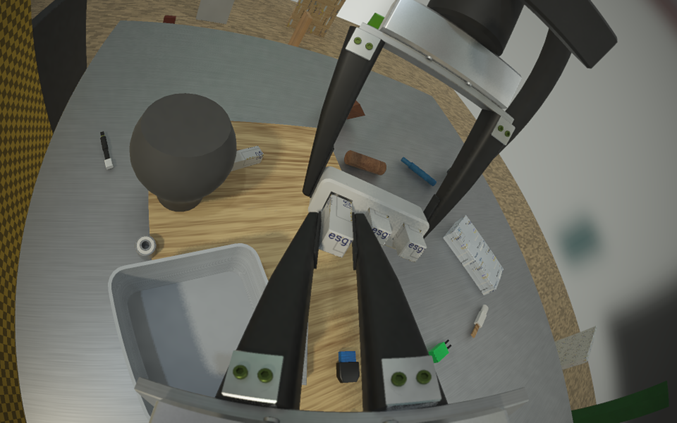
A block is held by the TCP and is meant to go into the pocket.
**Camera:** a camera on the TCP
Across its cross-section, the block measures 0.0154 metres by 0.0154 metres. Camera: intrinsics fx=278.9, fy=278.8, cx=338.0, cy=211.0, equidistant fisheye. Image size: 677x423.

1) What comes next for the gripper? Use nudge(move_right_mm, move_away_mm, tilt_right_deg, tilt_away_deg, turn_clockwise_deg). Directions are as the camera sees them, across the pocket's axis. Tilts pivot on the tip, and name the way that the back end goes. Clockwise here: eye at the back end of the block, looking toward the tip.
nudge(0.1, 0.2, 0, 0, 0)
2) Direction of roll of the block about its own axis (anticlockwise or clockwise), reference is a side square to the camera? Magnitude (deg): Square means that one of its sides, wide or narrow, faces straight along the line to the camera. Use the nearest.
Clockwise, 24°
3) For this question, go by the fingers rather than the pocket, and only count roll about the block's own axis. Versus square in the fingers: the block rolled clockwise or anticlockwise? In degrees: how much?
Clockwise, 24°
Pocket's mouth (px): [336, 205]
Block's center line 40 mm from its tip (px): [335, 240]
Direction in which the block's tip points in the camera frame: [0.01, -0.51, 0.86]
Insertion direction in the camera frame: [0.01, -0.51, 0.86]
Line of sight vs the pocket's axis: 29°
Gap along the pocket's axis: 1.8 mm
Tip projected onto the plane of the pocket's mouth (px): [336, 205]
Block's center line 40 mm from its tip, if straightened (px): [335, 240]
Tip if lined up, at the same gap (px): [336, 206]
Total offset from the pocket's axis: 0.2 mm
